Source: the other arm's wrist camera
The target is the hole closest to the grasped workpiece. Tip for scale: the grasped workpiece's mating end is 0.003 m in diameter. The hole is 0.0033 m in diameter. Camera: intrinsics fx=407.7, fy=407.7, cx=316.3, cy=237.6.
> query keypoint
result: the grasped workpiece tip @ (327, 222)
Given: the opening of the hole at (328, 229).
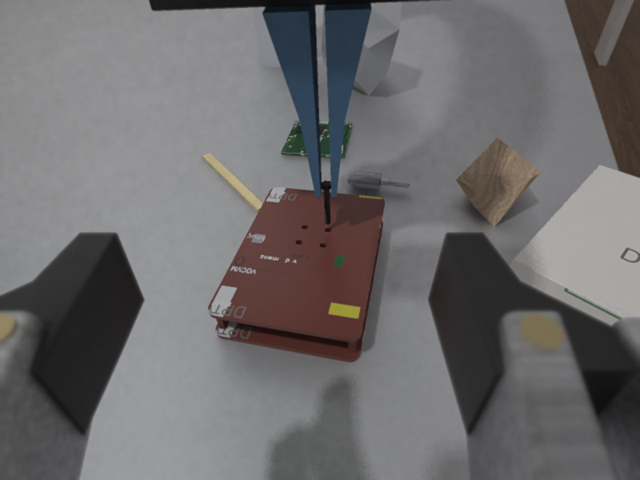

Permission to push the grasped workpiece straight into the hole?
Yes. It's lined up and straight, so slide it straight in.
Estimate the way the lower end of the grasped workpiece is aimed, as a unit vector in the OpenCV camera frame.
[0.05, 0.74, 0.68]
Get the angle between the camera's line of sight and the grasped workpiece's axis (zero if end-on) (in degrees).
50 degrees
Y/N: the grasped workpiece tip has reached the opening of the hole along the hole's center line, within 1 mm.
No
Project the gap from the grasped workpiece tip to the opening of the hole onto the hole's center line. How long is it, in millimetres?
4.5 mm
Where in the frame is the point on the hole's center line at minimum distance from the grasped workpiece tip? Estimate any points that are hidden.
(327, 222)
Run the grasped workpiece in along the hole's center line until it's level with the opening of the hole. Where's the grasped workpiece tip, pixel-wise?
(328, 229)
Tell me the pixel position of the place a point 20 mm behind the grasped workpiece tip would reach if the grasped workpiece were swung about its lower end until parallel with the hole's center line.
(326, 190)
